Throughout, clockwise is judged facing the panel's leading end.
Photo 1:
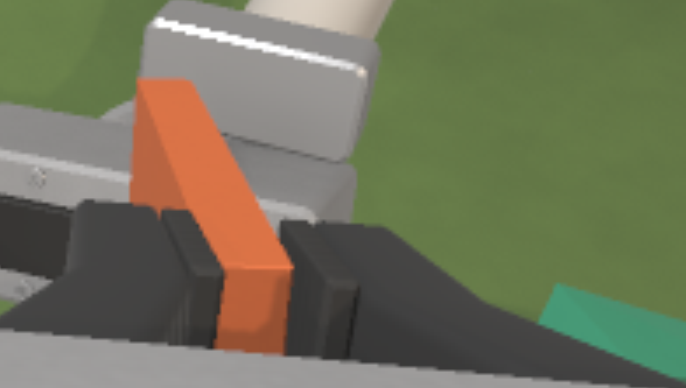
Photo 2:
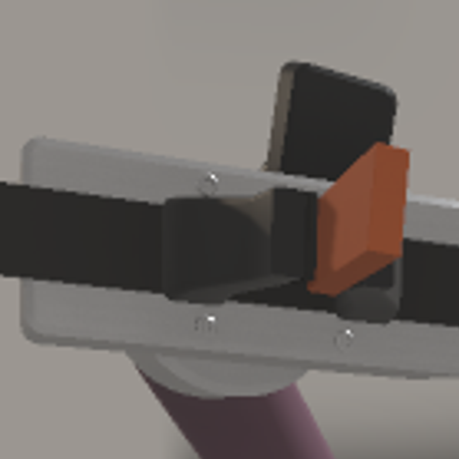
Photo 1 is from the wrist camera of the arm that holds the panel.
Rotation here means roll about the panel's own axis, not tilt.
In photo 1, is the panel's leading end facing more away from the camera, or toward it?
away
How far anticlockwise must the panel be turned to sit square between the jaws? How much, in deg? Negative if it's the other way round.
4
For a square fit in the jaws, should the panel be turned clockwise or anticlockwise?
anticlockwise
